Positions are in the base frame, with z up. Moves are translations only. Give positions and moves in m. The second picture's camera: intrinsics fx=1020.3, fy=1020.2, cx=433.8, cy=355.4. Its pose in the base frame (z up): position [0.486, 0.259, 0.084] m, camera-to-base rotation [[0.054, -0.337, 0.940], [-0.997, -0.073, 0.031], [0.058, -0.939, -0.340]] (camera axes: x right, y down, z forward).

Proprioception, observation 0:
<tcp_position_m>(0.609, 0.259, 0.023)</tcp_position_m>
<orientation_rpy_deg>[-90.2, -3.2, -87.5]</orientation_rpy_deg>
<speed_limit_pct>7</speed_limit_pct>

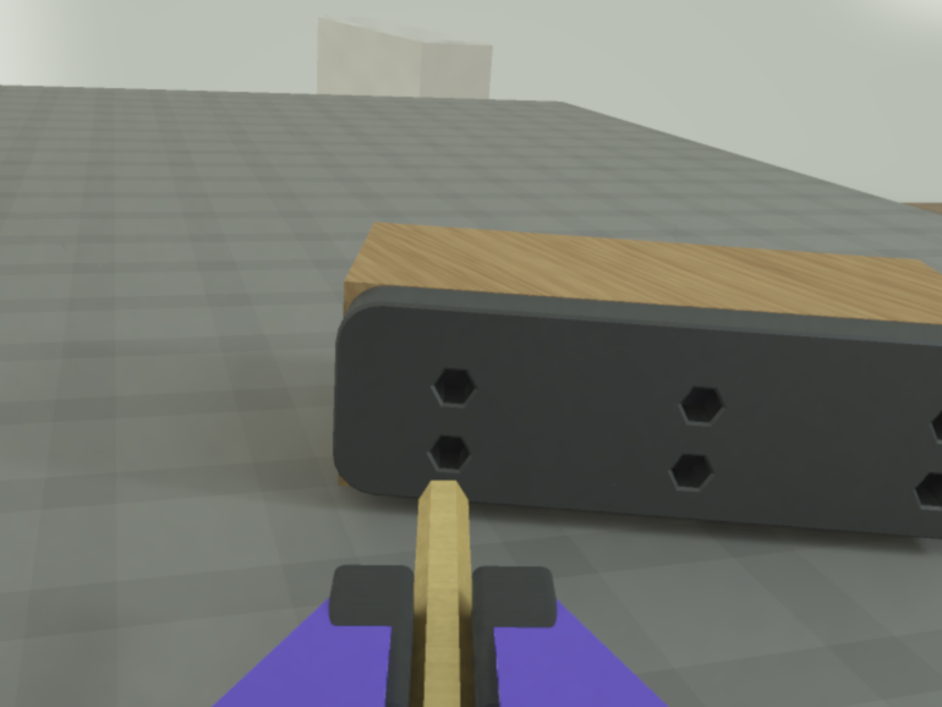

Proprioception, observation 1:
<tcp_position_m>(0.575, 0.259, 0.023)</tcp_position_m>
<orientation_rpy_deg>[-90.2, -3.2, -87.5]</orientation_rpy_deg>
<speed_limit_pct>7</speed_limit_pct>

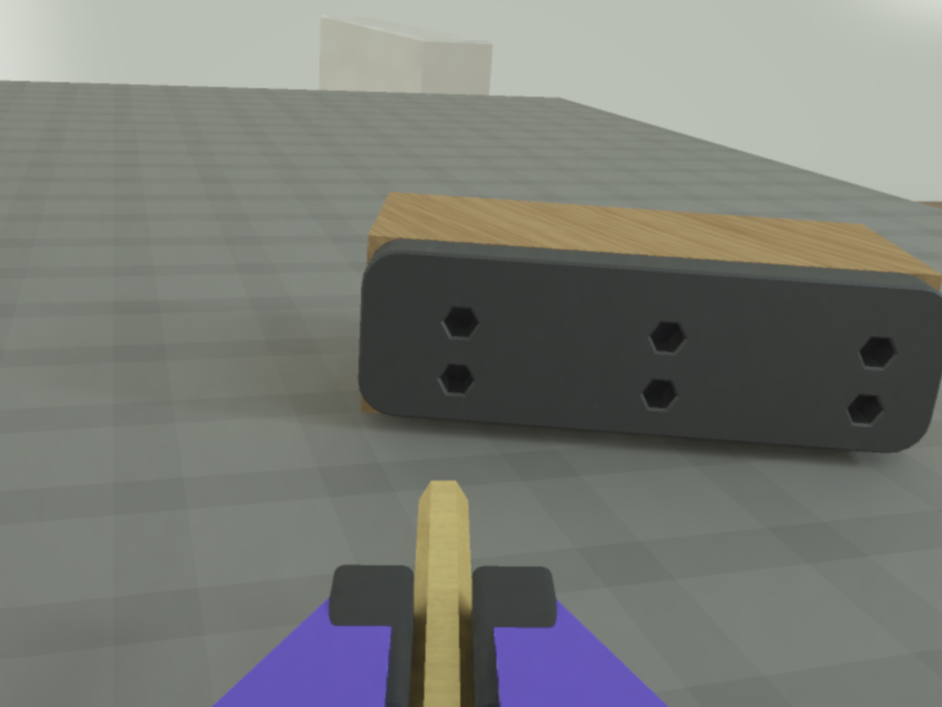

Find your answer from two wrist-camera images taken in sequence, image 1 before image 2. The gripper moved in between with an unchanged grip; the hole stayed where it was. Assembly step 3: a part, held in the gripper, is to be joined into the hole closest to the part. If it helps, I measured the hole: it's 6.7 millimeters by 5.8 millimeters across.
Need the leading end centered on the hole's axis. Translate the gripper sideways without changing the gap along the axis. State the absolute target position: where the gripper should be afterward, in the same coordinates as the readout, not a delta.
(0.575, 0.259, 0.023)
